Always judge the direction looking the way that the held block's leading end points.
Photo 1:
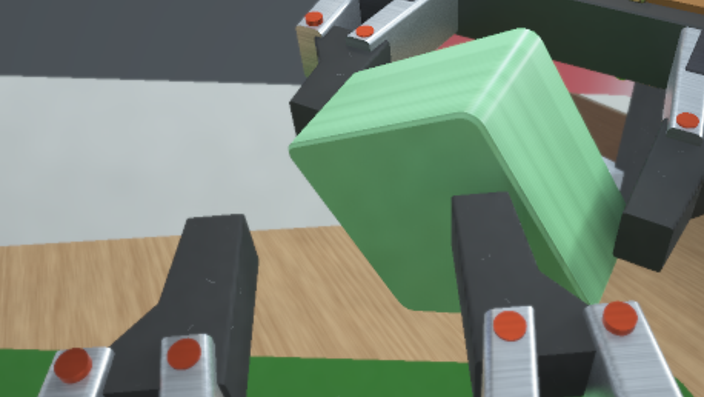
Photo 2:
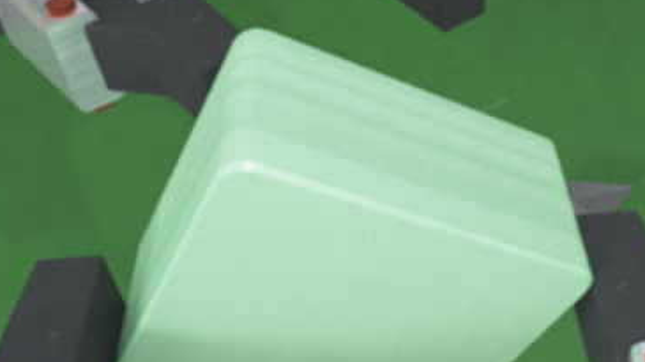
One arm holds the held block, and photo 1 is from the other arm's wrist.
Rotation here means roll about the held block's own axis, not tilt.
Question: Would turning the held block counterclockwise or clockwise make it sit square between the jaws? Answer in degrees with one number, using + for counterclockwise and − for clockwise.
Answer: 31
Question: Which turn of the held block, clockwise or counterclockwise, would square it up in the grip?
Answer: counterclockwise
